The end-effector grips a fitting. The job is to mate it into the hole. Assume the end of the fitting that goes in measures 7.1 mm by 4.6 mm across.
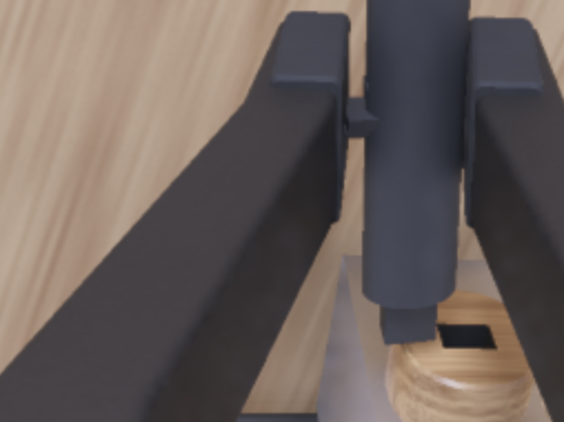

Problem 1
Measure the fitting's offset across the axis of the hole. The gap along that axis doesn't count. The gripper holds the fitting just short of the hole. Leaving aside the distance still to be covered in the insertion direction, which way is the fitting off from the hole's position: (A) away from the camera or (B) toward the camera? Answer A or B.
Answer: B
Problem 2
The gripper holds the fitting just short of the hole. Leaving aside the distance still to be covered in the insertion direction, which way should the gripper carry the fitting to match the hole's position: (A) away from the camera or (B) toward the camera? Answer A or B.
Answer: A
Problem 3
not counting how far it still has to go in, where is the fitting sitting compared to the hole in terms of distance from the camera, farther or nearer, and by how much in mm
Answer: nearer, 6.0 mm
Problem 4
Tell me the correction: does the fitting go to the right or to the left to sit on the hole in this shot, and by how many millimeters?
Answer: To the right, 8.2 millimeters
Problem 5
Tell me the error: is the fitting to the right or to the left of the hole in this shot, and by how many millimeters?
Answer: To the left, 8.2 millimeters
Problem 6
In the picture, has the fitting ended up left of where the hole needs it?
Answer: Yes
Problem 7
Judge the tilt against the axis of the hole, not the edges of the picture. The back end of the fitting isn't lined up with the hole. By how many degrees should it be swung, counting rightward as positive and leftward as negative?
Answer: +8°
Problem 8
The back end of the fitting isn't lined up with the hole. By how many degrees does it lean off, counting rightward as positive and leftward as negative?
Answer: -8°
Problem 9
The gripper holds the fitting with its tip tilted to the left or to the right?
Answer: The tip is tilted to the right.
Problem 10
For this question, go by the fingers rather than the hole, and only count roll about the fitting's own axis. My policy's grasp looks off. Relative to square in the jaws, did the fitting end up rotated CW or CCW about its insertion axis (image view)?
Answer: CCW
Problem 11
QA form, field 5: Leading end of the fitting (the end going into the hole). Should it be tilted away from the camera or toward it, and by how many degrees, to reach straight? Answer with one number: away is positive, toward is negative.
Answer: -2°
